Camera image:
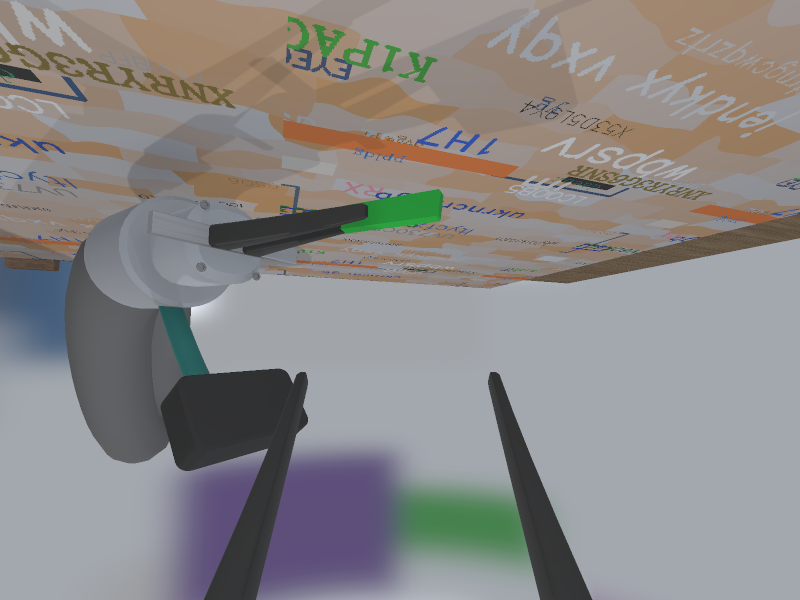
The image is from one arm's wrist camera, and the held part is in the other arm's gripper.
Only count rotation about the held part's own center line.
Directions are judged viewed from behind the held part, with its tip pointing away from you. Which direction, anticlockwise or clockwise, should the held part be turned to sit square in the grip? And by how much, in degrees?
12° clockwise

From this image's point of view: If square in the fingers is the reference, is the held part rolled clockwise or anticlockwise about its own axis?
Clockwise

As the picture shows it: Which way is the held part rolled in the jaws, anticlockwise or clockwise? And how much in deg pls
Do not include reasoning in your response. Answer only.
12° clockwise
